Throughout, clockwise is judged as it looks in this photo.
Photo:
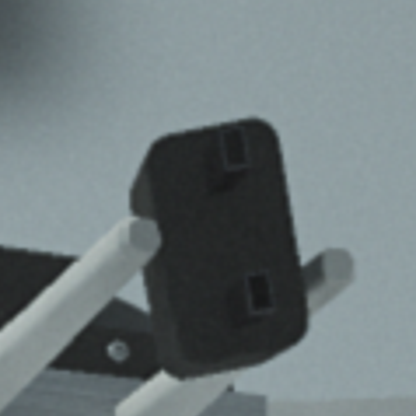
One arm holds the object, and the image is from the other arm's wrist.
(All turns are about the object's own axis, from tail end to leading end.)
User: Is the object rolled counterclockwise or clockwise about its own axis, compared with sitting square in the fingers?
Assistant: counterclockwise

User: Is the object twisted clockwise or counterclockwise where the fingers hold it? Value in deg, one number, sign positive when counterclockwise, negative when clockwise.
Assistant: 16
